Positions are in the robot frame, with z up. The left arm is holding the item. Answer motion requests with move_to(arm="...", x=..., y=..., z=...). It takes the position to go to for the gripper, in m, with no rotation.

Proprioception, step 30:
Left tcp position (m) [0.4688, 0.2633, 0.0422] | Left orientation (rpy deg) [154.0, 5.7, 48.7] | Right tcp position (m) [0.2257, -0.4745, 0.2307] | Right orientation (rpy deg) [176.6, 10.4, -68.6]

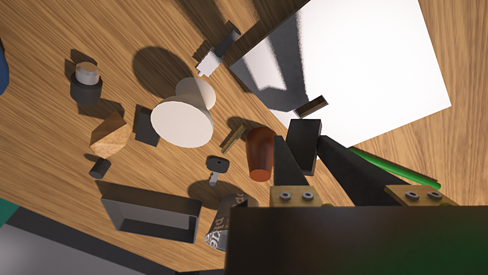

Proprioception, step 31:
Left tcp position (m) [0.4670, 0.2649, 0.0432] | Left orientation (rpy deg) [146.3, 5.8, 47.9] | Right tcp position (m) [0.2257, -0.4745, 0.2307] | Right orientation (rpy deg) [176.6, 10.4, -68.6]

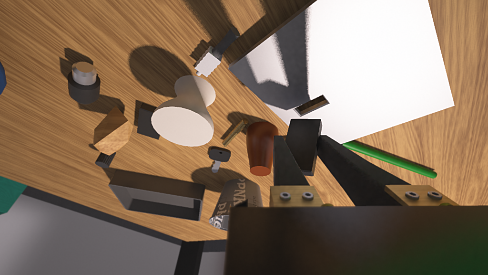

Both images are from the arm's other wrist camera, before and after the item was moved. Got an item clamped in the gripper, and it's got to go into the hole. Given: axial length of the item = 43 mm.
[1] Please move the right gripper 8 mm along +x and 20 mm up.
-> move_to(arm="right", x=0.2337, y=-0.4745, z=0.2507)

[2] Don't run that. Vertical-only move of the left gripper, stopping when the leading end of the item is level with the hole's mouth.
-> move_to(arm="left", x=0.4670, y=0.2649, z=0.0298)
